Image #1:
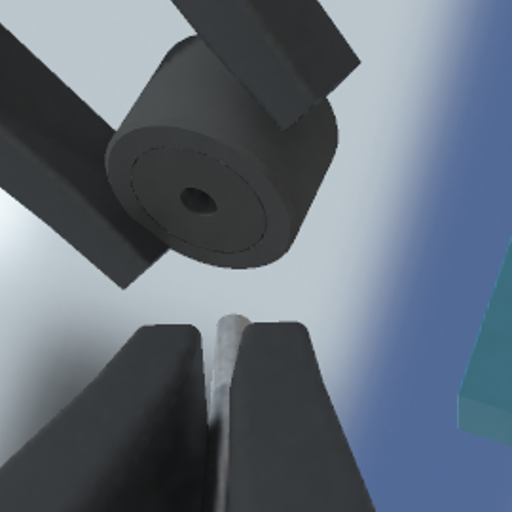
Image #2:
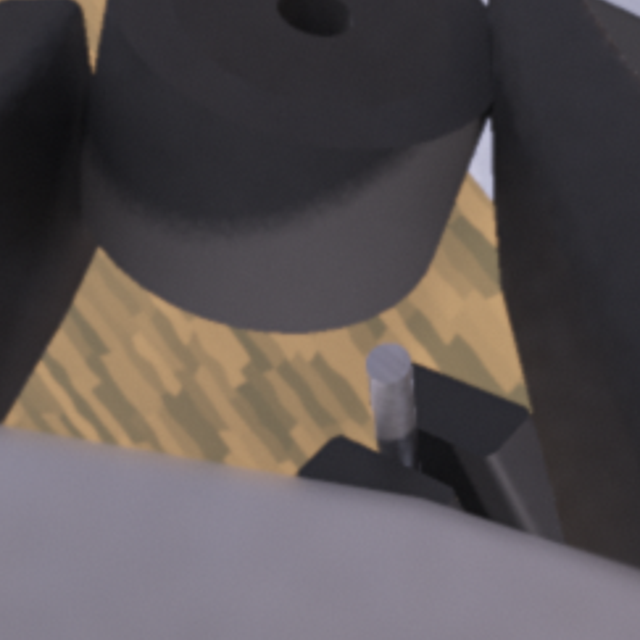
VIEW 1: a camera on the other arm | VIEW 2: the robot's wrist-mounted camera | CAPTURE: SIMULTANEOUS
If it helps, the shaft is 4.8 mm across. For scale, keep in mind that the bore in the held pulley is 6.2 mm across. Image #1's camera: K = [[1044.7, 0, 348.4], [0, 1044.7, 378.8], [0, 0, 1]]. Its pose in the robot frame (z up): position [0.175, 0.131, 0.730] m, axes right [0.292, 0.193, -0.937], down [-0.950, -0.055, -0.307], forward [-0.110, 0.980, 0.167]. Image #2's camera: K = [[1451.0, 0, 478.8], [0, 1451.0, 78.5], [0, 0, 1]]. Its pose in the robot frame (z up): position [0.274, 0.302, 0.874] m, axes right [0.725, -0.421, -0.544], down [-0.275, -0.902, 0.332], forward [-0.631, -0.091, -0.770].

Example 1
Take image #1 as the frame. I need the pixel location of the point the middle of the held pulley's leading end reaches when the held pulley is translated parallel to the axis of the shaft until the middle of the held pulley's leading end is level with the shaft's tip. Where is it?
(181, 354)
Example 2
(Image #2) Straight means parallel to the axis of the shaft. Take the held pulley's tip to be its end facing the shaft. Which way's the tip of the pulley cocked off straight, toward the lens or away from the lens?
Toward
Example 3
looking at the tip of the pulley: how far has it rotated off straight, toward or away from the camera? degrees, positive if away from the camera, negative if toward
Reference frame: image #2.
-7°
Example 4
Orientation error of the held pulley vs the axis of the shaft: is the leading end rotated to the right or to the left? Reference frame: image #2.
Left
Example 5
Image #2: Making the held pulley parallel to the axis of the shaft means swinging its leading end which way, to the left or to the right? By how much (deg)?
Right, 19°
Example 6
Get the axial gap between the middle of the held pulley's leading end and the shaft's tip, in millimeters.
32.2 mm
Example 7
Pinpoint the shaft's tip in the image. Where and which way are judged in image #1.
(234, 326)
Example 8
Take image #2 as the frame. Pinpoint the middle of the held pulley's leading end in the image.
(261, 199)
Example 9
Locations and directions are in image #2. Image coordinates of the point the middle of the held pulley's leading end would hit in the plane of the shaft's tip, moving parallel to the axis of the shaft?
(300, 384)
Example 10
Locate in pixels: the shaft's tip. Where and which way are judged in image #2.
(388, 362)
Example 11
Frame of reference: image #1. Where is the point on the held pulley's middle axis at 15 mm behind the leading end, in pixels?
(233, 138)
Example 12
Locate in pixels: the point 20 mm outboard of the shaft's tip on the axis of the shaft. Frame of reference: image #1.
(241, 227)
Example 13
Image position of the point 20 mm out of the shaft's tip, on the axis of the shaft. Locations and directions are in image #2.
(375, 254)
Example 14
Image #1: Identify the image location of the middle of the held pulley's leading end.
(198, 202)
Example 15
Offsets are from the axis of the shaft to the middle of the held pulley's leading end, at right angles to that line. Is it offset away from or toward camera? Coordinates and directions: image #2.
Toward
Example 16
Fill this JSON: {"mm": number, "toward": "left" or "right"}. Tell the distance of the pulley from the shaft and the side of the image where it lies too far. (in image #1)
{"mm": 6.8, "toward": "left"}
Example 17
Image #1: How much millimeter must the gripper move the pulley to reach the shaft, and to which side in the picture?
6.8 mm to the right
